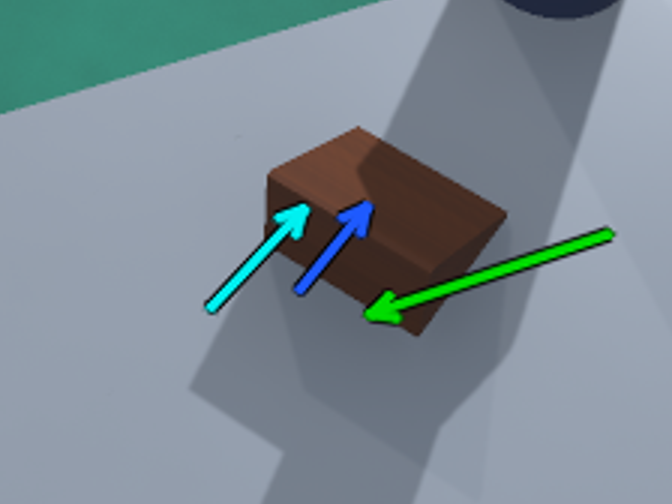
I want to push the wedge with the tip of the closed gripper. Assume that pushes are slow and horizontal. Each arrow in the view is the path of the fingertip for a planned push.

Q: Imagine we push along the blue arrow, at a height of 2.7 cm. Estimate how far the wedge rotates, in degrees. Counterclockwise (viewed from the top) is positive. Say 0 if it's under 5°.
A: 0

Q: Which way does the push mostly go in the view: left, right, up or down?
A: up

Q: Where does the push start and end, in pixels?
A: From (299, 289) to (366, 207)
